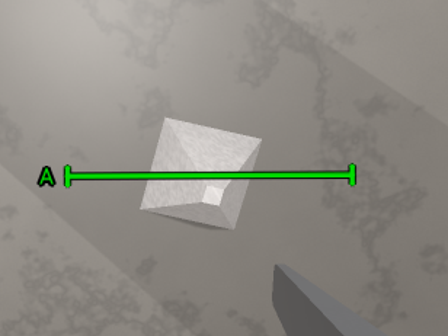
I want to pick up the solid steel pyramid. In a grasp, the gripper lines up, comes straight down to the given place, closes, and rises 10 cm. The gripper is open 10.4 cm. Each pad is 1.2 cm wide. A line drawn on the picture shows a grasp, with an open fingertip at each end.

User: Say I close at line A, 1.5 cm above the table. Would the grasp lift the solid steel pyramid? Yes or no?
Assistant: No
